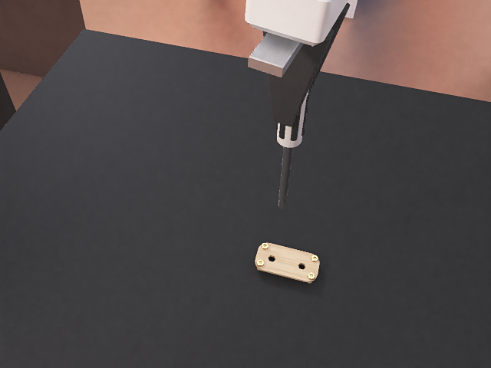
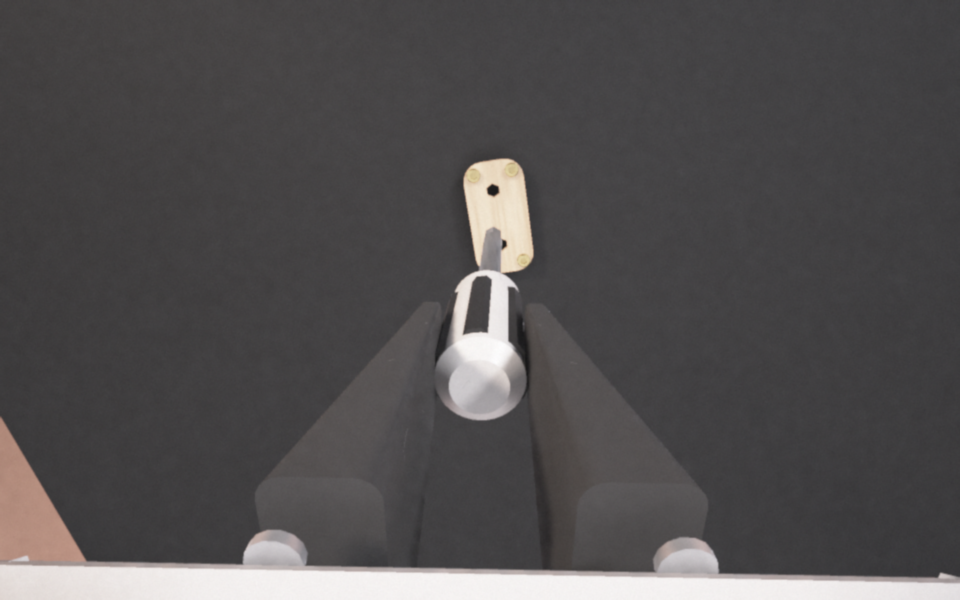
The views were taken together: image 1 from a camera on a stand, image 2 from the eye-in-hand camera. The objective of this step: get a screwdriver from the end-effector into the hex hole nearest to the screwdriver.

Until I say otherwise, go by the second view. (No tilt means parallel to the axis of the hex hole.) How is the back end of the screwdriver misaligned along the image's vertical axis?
Tilted up
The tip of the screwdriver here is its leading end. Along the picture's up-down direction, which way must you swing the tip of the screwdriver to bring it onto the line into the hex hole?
Upward
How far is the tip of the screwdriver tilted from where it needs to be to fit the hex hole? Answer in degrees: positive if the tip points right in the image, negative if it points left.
+2°
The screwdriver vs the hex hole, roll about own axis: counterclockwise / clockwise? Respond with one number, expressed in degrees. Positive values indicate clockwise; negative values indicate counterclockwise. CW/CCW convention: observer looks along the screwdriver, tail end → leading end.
9
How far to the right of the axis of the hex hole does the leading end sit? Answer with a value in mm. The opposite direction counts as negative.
-0.7
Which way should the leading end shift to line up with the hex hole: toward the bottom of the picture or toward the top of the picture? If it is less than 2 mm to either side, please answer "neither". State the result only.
neither
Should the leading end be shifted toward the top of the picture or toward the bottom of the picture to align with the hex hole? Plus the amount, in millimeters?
0.1 mm up
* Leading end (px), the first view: [282, 206]
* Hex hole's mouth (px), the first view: [271, 258]
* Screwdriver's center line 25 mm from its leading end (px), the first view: [284, 186]
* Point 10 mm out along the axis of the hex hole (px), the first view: [272, 252]
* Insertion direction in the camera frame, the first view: [-0.06, 0.64, 0.76]
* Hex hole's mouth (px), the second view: [493, 190]
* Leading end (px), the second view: [493, 234]
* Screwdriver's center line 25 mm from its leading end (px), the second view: [491, 251]
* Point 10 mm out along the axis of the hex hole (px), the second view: [493, 194]
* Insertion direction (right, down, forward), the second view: [0.02, -0.38, 0.93]
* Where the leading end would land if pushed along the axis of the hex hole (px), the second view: [491, 190]
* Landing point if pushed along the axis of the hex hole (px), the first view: [271, 259]
